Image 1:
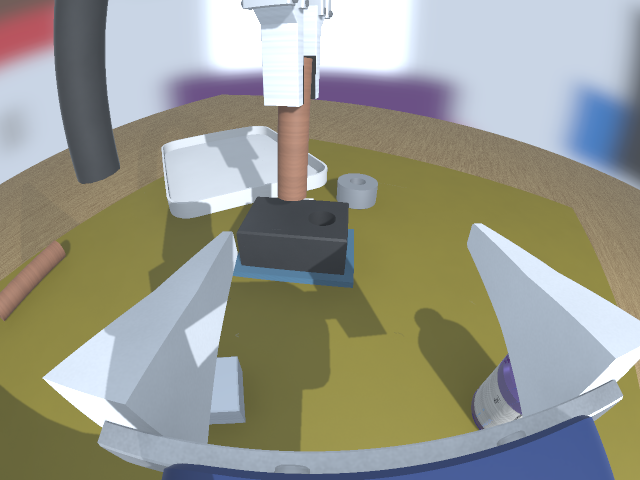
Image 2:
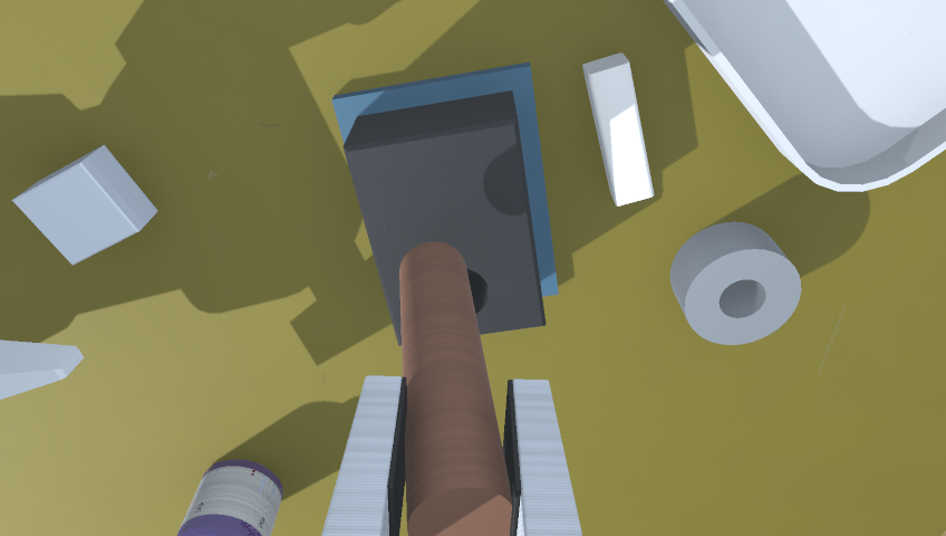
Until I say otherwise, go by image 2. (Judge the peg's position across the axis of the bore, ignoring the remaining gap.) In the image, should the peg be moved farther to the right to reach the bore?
Yes
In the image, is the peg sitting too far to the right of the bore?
No
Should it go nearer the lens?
No
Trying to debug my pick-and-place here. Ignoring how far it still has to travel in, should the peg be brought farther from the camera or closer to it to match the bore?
Farther
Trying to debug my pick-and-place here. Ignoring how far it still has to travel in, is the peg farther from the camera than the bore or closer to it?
Closer
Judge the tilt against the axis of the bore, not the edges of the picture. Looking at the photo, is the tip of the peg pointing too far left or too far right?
It's pointing too far left.
